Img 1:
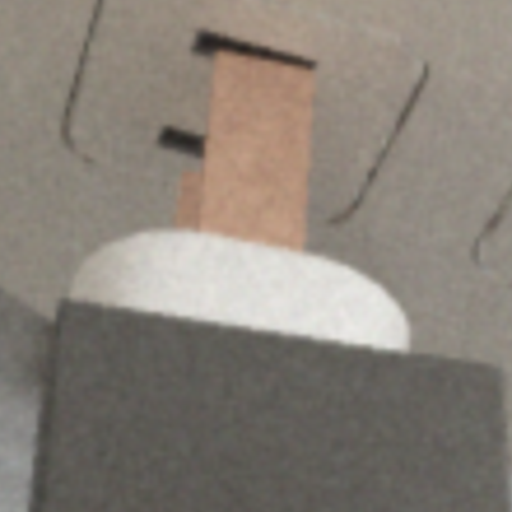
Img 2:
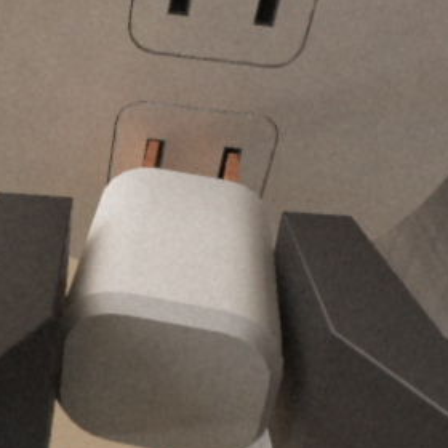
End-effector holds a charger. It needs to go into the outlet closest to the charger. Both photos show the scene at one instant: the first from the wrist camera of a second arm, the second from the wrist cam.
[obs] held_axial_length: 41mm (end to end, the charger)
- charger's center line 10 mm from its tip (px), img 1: [233, 244]
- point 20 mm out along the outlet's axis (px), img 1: [175, 370]

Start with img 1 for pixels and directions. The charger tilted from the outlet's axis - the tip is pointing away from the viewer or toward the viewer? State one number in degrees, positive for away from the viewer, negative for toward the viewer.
8.4
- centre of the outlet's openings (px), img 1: [232, 105]
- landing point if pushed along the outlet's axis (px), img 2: [190, 157]
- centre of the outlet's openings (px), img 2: [191, 162]

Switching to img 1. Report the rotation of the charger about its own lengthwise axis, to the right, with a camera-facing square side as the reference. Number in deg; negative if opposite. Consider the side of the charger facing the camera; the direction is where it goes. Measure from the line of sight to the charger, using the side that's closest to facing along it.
7.8
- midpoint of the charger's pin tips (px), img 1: [245, 124]

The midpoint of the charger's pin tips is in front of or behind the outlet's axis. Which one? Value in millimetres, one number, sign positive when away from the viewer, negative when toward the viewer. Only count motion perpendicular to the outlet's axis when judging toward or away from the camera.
-0.2
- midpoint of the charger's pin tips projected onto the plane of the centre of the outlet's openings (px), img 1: [248, 107]
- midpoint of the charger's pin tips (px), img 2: [191, 162]

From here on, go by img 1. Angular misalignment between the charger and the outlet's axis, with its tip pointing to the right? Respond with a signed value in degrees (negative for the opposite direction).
-4.9
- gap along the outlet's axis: 1.4 mm
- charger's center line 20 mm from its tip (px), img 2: [180, 244]

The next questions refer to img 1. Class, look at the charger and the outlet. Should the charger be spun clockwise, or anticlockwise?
clockwise
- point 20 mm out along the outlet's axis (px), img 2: [201, 254]

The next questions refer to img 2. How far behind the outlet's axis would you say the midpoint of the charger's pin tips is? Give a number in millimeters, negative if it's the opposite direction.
-1.1

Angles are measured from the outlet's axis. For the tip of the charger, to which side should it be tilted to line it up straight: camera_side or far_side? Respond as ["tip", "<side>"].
["tip", "camera_side"]

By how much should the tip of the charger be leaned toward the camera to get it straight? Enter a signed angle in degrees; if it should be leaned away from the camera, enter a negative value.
6.3°
